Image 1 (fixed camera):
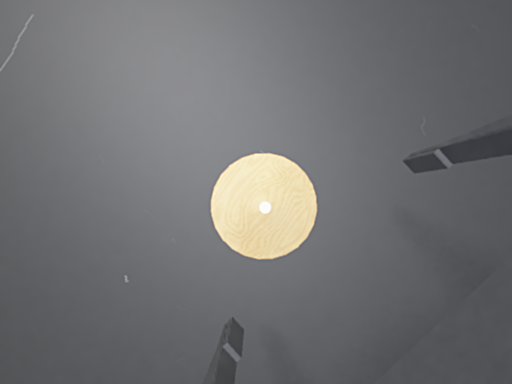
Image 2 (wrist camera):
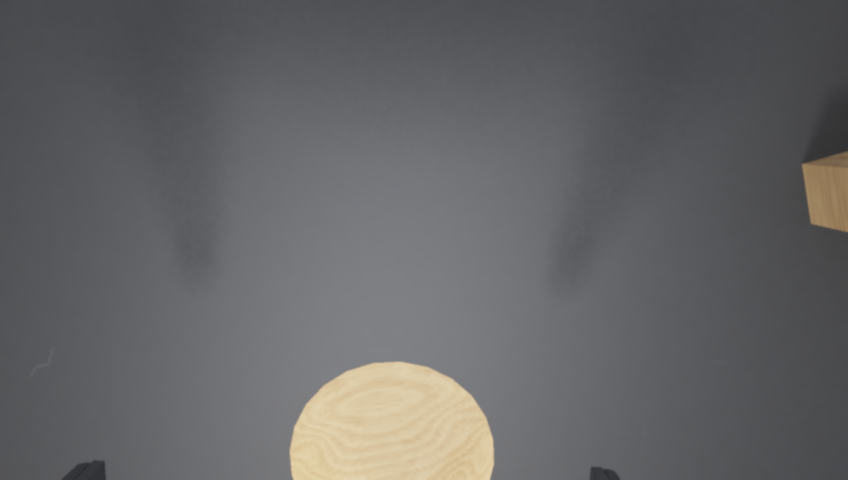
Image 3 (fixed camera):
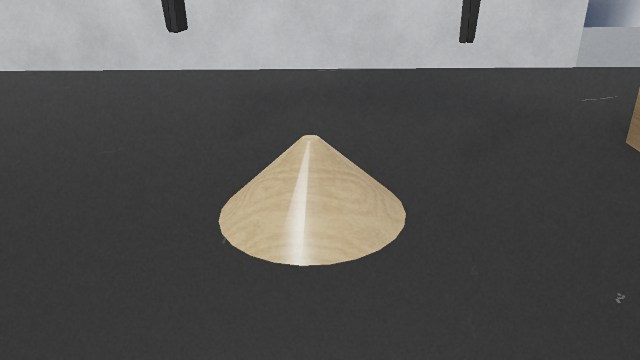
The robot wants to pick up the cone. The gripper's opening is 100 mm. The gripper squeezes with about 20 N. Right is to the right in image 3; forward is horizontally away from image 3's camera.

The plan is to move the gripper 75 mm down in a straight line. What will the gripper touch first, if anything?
The table
